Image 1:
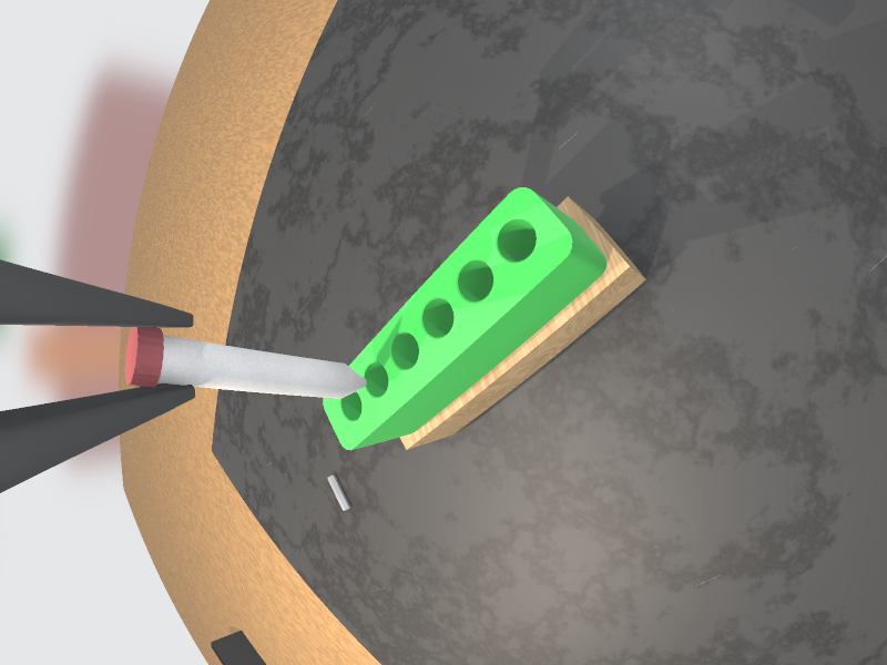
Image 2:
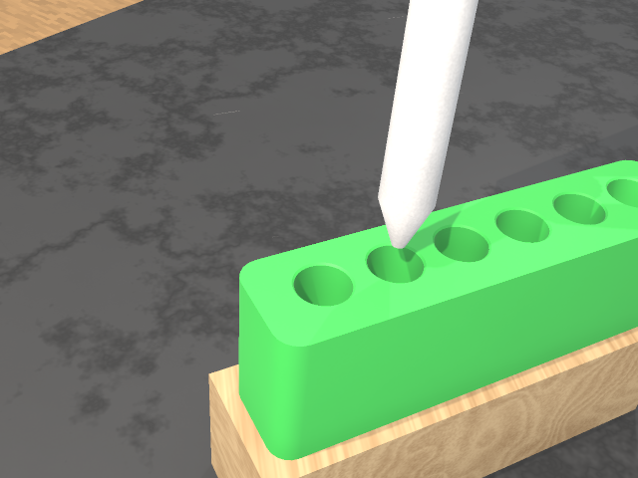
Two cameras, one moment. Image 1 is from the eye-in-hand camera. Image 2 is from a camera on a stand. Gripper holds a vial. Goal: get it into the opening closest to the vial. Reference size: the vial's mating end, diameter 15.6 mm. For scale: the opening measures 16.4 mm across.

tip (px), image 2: (398, 244)
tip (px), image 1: (363, 383)
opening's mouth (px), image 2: (395, 262)
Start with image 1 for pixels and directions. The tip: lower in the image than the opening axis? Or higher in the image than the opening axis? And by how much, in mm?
lower, 0.8 mm
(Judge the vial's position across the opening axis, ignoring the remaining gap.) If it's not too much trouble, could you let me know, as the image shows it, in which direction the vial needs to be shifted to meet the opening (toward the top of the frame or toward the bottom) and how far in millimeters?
Toward the top of the frame, 0.8 mm
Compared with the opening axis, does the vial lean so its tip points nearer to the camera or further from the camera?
further
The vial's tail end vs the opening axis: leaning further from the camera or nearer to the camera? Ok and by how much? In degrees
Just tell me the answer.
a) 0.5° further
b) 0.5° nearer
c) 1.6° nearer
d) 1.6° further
c
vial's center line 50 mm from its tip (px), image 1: (270, 373)
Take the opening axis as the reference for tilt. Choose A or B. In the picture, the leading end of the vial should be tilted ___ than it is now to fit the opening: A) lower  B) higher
B
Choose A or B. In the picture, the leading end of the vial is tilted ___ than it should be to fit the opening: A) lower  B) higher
A
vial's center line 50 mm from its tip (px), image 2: (430, 70)
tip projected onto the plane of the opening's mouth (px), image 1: (374, 381)
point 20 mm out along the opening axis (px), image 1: (342, 383)
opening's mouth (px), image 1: (375, 379)
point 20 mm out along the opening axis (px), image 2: (405, 206)
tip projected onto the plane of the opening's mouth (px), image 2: (394, 264)
